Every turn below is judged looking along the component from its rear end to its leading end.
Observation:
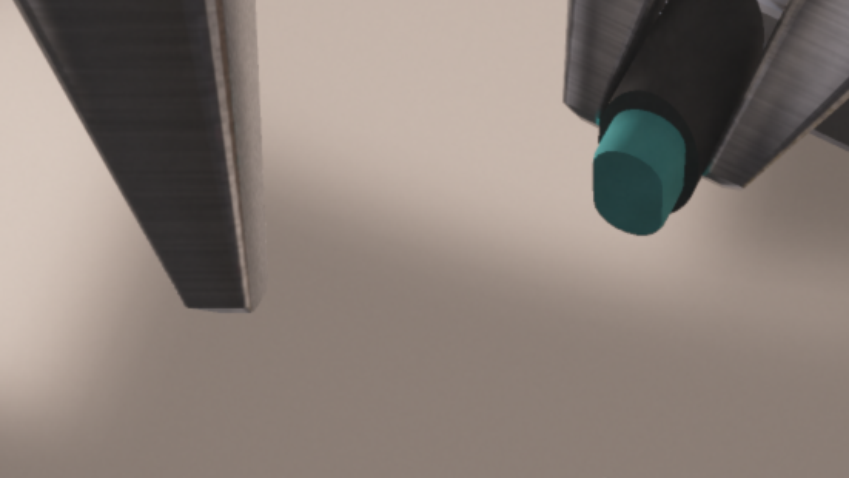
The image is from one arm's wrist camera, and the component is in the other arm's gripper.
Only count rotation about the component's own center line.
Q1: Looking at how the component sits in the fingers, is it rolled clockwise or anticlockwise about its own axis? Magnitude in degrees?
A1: 13 degrees clockwise
